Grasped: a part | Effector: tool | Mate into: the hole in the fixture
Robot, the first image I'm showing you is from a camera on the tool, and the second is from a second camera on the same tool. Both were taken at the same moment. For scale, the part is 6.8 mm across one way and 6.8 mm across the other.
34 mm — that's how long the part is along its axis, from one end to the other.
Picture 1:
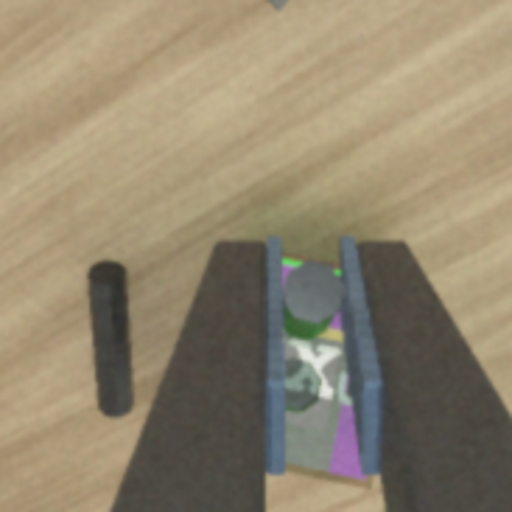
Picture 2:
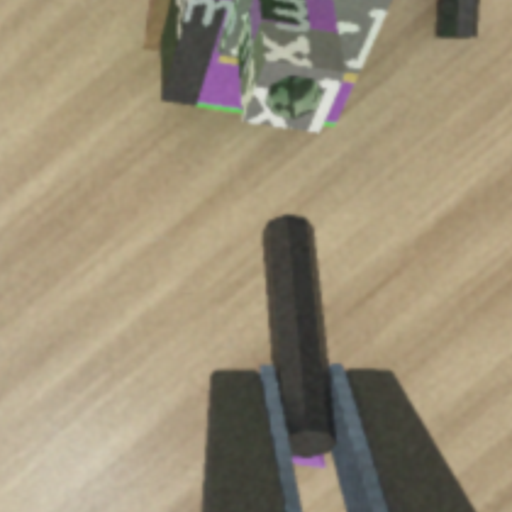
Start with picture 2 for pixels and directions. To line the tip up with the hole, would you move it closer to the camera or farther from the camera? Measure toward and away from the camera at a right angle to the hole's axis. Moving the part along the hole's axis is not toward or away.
Closer
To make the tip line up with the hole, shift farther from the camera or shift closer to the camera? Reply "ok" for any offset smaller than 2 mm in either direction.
Closer
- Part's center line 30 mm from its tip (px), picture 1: [311, 294]
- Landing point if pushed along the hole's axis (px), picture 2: [278, 147]
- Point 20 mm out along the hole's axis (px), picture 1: [296, 387]
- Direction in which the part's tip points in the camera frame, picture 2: [0.00, -0.82, 0.57]
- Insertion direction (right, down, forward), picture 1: [0.01, 0.17, 0.99]
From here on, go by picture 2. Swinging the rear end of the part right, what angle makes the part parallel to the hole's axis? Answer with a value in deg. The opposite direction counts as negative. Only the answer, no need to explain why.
1
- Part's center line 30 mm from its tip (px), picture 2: [305, 418]
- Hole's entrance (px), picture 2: [293, 97]
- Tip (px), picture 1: [304, 316]
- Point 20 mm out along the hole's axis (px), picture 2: [306, 201]
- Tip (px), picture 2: [287, 230]
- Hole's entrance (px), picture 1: [295, 385]
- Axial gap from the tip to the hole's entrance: 16 mm
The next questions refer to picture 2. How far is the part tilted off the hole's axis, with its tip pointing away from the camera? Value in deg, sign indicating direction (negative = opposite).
-2
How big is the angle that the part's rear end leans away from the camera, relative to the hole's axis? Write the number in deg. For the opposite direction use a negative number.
2
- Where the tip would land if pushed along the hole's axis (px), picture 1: [302, 320]
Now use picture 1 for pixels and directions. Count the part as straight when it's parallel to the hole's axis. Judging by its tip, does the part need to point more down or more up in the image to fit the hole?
up
